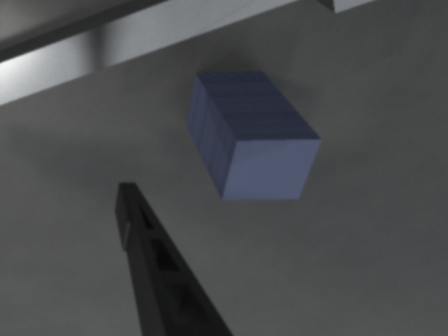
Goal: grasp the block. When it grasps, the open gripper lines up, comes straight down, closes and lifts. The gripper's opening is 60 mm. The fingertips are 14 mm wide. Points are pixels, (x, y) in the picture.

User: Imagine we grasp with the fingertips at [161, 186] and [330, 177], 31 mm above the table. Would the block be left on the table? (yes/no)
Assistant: no
